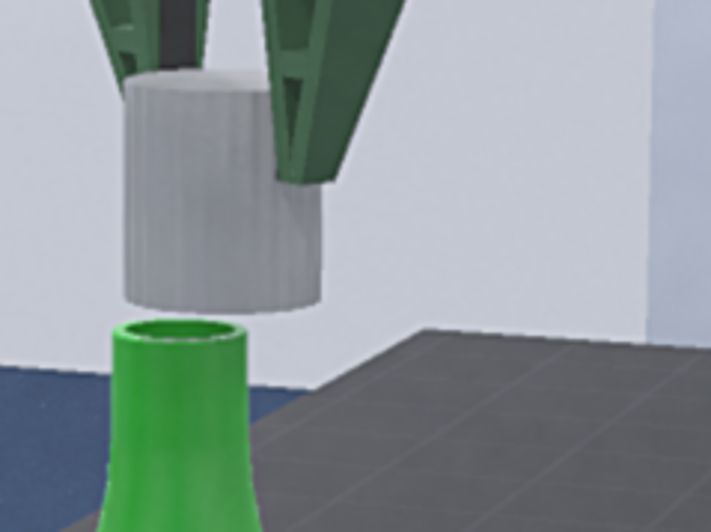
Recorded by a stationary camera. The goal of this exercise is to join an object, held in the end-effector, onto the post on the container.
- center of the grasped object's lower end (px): (222, 298)
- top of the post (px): (180, 329)
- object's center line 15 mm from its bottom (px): (223, 176)
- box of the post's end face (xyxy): [111, 317, 248, 341]
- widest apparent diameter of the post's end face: 137 px
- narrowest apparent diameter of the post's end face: 25 px
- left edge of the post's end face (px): (111, 329)
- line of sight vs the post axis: 80°
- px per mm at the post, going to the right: 8.0
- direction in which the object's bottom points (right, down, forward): [0.01, 0.99, 0.17]
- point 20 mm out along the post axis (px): (180, 170)
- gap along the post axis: 0.52 cm
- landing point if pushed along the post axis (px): (222, 339)

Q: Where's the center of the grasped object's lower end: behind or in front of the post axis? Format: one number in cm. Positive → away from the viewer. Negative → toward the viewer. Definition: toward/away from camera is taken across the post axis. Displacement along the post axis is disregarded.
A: -0.69
